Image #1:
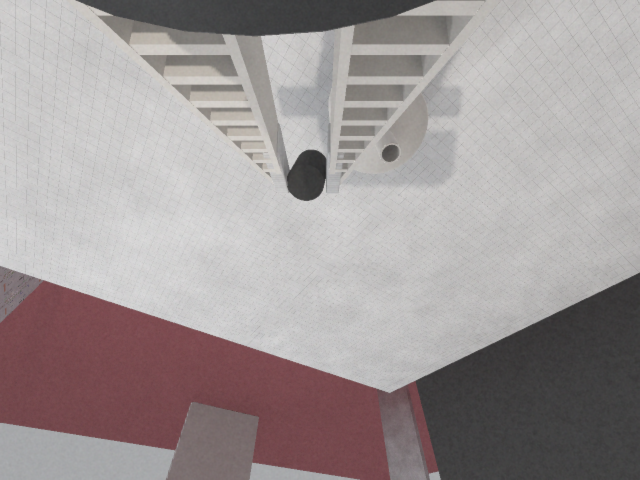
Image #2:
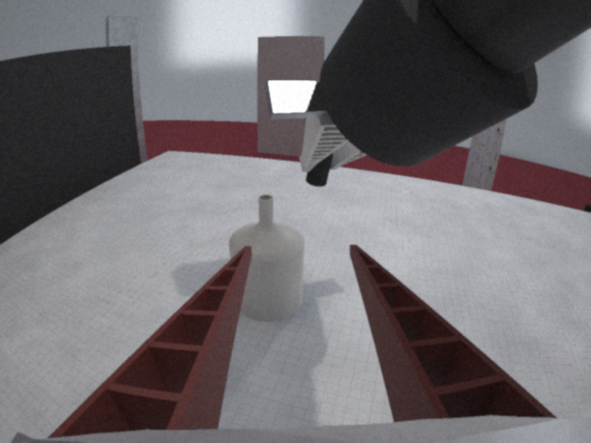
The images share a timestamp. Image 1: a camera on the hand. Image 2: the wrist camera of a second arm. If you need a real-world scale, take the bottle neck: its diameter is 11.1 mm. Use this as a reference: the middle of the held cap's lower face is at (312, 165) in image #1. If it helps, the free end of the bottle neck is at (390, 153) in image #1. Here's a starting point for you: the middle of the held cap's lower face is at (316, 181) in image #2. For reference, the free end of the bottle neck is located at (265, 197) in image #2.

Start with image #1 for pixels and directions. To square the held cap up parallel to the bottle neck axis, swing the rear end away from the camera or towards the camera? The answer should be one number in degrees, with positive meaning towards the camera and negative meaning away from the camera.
-9

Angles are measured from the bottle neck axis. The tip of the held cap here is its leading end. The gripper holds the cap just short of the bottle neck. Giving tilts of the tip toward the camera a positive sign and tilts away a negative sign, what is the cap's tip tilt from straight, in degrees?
-9°

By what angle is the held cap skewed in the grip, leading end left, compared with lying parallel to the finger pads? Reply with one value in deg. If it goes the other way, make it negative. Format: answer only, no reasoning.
-5

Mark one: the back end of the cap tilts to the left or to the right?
left

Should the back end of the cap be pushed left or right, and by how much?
Right, 3°

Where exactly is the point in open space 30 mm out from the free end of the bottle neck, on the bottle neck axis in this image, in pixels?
(404, 181)

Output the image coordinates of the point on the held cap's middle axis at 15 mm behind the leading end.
(308, 175)

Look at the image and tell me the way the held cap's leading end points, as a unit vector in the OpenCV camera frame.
[0.09, -0.53, 0.84]

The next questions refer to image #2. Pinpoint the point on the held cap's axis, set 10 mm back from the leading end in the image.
(318, 170)

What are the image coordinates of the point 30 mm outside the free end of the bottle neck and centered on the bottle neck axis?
(265, 157)

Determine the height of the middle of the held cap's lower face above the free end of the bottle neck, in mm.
7

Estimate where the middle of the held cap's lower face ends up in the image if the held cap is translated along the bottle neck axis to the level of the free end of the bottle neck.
(315, 189)

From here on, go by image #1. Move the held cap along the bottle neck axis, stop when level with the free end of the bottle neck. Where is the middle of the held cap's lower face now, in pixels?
(312, 160)
